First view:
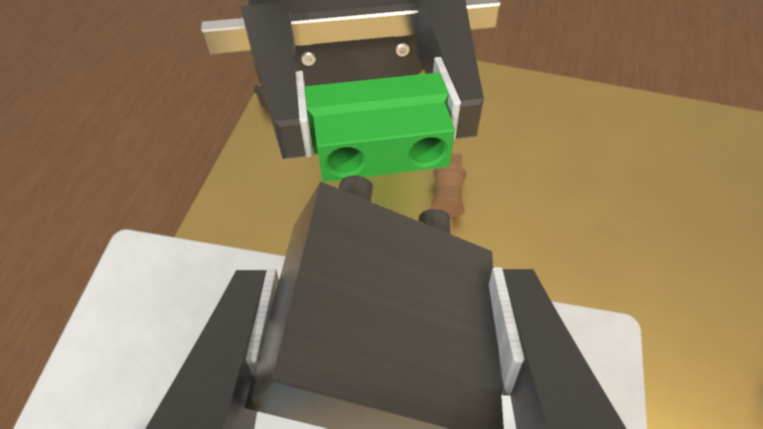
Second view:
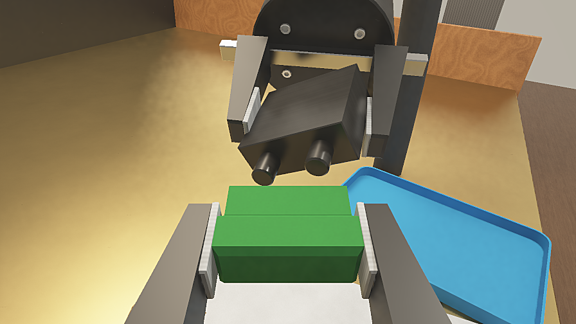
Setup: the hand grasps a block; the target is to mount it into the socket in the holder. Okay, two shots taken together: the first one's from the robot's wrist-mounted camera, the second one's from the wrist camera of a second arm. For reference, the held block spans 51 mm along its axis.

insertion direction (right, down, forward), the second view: [0.00, 0.67, -0.74]
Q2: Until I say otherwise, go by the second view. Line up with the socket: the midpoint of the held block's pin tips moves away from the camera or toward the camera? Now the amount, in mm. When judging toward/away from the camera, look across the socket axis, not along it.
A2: 2.1 mm toward
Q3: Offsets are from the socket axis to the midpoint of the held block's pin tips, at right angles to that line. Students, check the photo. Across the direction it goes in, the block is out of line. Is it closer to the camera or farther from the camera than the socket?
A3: Farther
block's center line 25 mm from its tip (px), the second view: [304, 129]
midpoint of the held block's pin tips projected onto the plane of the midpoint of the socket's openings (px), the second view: [287, 204]
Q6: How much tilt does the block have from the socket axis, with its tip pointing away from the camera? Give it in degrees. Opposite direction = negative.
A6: 1
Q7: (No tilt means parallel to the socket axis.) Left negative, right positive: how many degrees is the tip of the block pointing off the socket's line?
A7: -15°
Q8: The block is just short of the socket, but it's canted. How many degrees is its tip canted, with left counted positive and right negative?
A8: +15°
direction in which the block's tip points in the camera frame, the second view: [-0.26, 0.65, -0.71]
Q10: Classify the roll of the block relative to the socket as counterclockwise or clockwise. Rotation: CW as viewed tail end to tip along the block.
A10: clockwise
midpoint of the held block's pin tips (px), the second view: [287, 173]
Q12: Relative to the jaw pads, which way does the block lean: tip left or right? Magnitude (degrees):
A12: 5° left
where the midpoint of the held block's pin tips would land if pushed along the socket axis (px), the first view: [387, 163]
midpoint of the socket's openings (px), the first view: [387, 157]
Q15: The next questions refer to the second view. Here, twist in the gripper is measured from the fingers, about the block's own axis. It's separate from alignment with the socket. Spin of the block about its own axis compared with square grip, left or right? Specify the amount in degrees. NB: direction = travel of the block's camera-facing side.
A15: 27° left
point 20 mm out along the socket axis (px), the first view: [402, 217]
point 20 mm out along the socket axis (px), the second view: [288, 156]
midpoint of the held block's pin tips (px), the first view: [396, 202]
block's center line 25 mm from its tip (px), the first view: [387, 292]
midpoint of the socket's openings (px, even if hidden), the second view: [288, 199]
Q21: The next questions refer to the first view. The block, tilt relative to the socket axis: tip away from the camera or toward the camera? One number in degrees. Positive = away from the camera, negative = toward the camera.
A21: 3
